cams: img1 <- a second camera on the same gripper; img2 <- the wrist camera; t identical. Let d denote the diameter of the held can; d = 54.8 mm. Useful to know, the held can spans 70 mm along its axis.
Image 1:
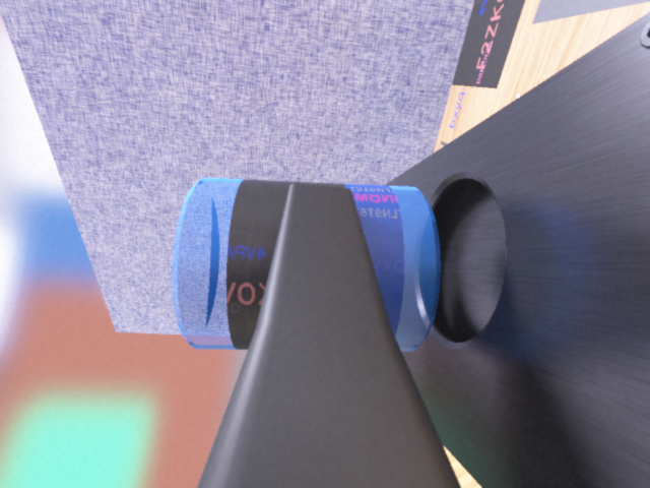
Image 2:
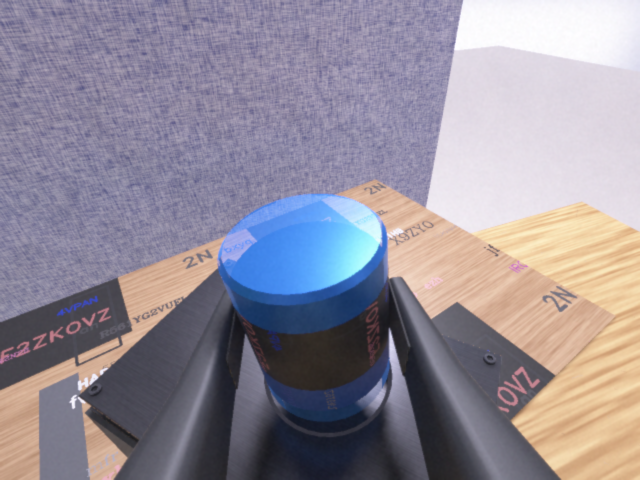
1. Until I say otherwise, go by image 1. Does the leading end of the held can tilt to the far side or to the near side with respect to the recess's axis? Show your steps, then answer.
If it were straight, the held can would be seen about 67° from end-on
It's seen about 72° from end-on
Its rear end leans 72 - 67 = 5° to the far side, so its leading end points to the near side
Answer: near side

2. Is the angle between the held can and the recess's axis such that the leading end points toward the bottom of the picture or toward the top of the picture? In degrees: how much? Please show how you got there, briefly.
Leading end at x=411, y=267
50 mm back along its center line: x=263, y=263
If it were straight, that would be at x=263, y=256
The difference has a component of 7.4 px toward the bottom of the picture
At about 3.07 px/mm, that's 7.4 / 3.07 = 2.4 mm
Its rear end leans asin(2.4 / 50) = 3° that way, so its leading end points toward the top of the picture
Answer: up, 3 degrees

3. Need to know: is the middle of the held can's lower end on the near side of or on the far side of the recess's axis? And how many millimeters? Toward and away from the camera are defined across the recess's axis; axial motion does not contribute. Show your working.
Image 1: leading end at x=411, y=267, recess at x=448, y=258
Image 2: leading end at x=327, y=360, recess at x=327, y=368
Let g be the gap along the axis, d the offset away from image 1's camera, and s the offset downward in image 1
s ≈ 4.1 mm
In image 1 it looks 11.9 mm out along the axis: 0.88 g + 0.47 d - 0.01 s = 11.9
In image 2 it looks -0.1 mm across the axis (right is positive): -0.87 d - 0.5 s = -0.1
Solving: g = 14.8 mm, d = -2.2 mm
Answer: near side, 2.2 mm
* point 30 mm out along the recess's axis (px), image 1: x=367, y=252
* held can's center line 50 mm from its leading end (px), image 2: x=310, y=280
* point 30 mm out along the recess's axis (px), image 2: x=326, y=329
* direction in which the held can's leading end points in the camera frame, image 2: [0.13, 0.78, 0.61]
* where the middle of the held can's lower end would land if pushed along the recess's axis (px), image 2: x=327, y=377
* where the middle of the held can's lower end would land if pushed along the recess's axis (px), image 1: x=451, y=270

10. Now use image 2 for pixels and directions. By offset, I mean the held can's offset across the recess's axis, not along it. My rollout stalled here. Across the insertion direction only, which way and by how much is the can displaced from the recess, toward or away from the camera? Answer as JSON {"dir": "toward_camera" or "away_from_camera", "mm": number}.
{"dir": "toward_camera", "mm": 4.7}

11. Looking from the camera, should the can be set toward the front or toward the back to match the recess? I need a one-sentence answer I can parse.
It should be set toward the back.
